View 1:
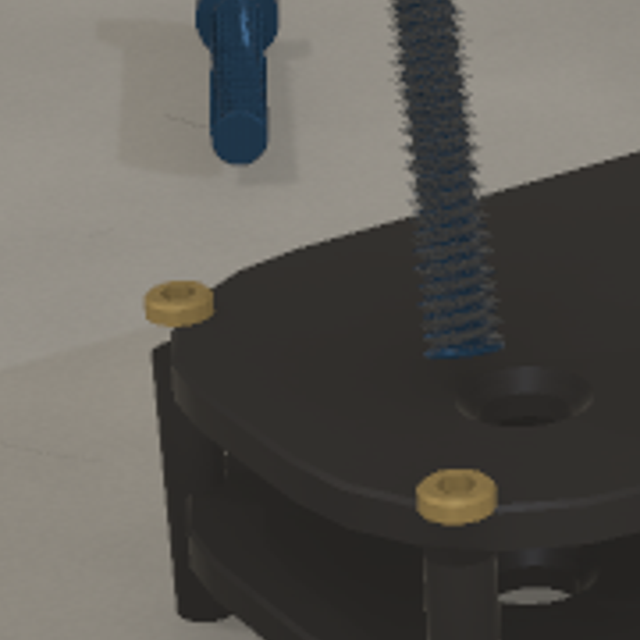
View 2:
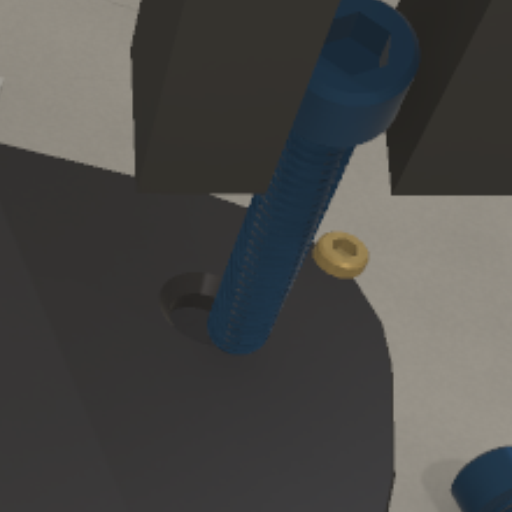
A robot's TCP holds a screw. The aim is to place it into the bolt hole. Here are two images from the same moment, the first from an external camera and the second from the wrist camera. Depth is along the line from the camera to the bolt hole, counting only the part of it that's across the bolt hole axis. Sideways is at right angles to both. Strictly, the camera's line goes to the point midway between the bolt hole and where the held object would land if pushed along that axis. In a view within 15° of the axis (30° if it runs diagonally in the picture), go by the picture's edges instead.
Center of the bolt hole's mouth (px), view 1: (524, 396)
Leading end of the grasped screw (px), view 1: (464, 354)
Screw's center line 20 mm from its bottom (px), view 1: (431, 70)
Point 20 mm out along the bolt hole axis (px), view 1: (513, 128)
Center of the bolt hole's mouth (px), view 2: (209, 308)
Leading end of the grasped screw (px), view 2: (237, 328)
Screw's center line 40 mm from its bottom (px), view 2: (347, 62)
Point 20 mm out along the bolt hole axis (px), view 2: (284, 141)
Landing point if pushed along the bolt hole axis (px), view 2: (229, 345)
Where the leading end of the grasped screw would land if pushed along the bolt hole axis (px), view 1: (466, 383)
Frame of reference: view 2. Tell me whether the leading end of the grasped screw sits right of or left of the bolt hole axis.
Right
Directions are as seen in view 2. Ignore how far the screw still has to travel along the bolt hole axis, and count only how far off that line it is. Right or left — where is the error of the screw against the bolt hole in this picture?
Right
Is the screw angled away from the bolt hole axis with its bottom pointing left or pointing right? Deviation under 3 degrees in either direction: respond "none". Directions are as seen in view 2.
none
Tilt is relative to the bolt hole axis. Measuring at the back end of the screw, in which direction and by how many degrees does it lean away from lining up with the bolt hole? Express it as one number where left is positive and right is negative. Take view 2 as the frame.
+1.7°
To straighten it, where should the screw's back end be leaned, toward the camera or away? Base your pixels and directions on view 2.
It should be leaned away from the camera.
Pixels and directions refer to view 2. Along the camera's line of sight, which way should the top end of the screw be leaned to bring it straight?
Away from the camera
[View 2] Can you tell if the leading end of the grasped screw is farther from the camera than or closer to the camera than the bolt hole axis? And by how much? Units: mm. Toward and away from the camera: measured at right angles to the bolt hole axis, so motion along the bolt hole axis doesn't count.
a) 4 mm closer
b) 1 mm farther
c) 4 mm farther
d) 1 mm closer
a
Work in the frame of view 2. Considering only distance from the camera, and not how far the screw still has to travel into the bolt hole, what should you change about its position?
Move it farther from the camera
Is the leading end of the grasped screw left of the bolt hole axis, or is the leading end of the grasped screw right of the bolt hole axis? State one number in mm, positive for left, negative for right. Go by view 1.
4
